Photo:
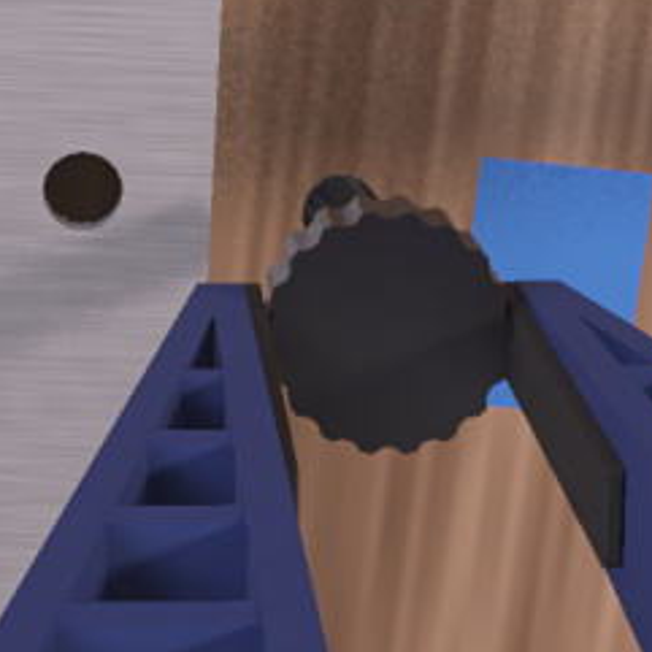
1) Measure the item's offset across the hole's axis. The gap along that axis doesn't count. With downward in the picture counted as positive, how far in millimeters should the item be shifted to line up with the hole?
+2.3 mm
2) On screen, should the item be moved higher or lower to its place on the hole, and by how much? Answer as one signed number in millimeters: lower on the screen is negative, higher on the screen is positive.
-2.3 mm
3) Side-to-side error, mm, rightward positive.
25.9 mm
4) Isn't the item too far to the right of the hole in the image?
Yes
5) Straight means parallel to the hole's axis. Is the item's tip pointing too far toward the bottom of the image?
Yes
